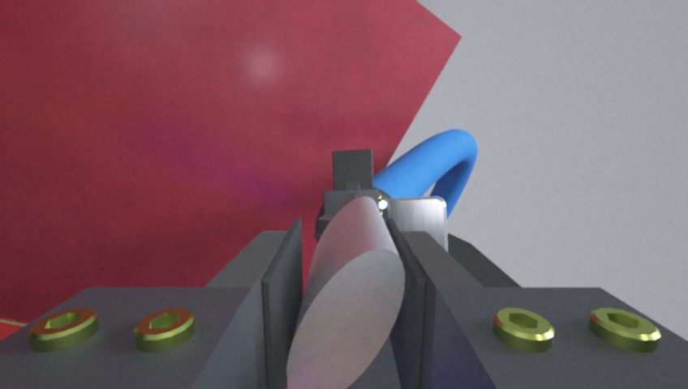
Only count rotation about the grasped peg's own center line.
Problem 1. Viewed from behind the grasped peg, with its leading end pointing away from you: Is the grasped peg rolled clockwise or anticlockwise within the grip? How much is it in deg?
clockwise, 29 degrees

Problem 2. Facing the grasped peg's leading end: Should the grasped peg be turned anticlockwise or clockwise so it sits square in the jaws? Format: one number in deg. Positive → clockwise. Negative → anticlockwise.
+29

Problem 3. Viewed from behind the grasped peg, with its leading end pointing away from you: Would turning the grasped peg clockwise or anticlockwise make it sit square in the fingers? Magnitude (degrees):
anticlockwise, 29 degrees

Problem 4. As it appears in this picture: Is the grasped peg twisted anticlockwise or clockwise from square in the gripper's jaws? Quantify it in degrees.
clockwise, 29 degrees
